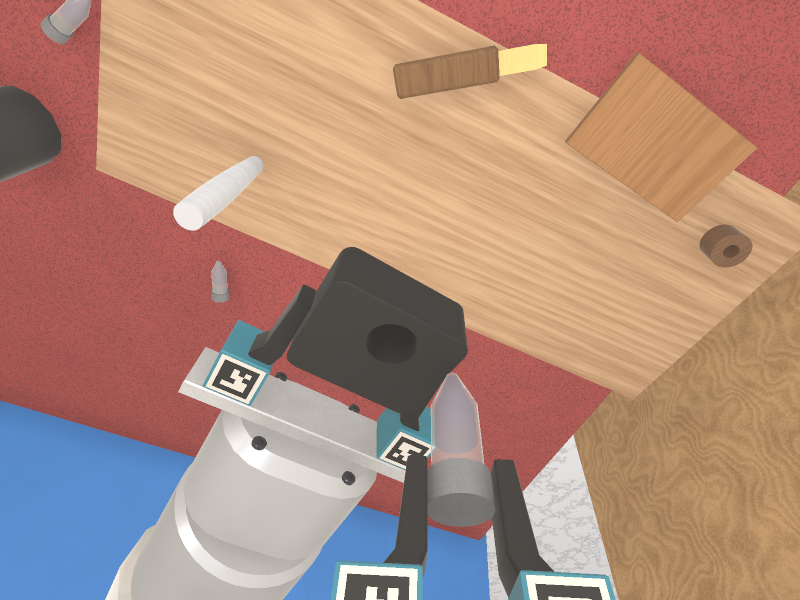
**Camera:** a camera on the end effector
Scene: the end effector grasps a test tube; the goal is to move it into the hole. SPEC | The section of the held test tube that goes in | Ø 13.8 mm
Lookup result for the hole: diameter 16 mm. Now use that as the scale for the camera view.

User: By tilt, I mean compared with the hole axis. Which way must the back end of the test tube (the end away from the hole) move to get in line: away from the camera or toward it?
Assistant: Toward it
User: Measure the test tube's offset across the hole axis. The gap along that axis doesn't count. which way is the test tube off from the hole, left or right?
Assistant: right
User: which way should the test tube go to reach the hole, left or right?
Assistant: left
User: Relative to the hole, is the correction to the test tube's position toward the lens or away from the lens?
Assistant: Toward the lens
